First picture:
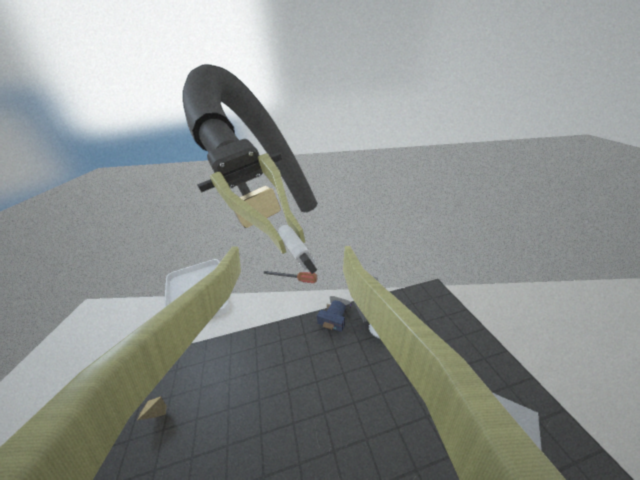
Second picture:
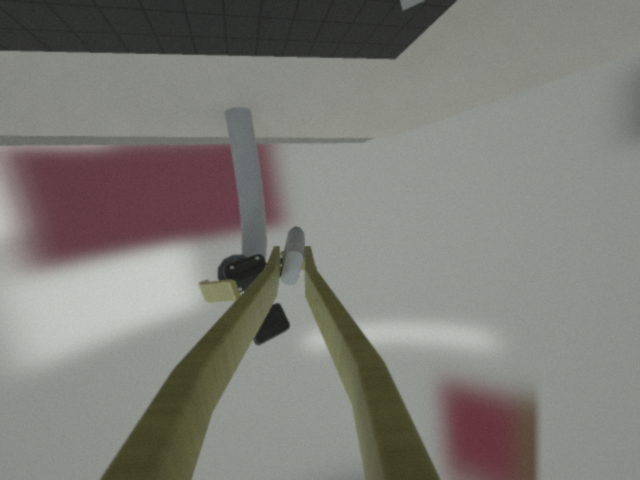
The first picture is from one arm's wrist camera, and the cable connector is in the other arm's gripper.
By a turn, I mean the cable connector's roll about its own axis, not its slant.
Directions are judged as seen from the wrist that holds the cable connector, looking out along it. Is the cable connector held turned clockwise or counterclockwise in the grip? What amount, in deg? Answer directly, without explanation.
clockwise, 13°
